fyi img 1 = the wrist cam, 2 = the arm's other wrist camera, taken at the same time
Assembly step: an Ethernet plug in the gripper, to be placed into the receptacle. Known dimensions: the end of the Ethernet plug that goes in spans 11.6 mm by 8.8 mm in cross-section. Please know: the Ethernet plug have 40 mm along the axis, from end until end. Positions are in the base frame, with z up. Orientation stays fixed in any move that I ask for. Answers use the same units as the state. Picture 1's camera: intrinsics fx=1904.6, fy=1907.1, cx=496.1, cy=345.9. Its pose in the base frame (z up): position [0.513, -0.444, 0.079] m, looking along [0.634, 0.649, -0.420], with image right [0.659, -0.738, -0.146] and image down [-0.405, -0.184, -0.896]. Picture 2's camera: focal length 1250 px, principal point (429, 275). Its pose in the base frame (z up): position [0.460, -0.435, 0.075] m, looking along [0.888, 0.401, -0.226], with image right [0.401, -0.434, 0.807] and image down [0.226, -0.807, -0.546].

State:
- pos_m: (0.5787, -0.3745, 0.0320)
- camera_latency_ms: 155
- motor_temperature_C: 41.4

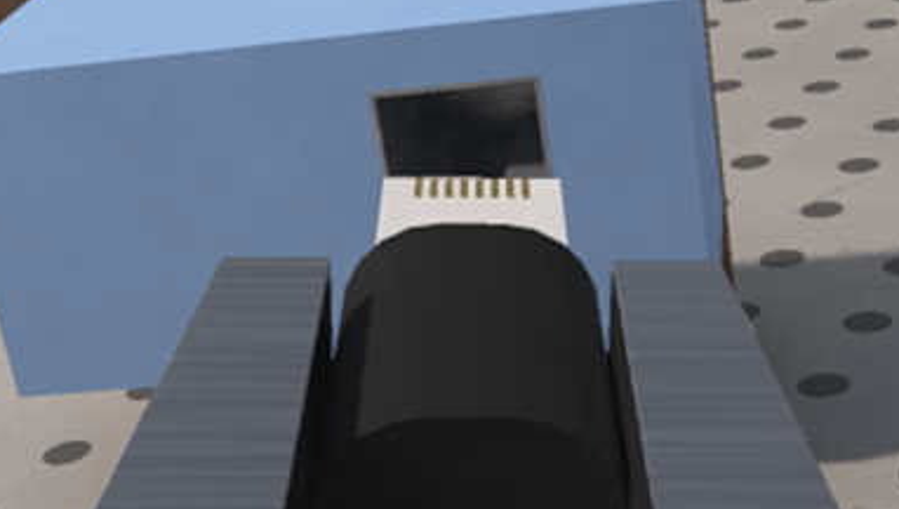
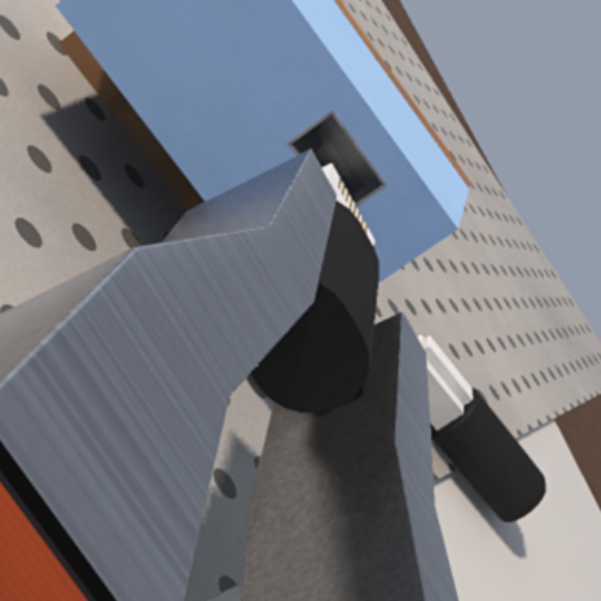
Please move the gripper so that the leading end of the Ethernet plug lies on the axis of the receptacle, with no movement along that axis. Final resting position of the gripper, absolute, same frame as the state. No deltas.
(0.5768, -0.3717, 0.0320)

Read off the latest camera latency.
155 ms
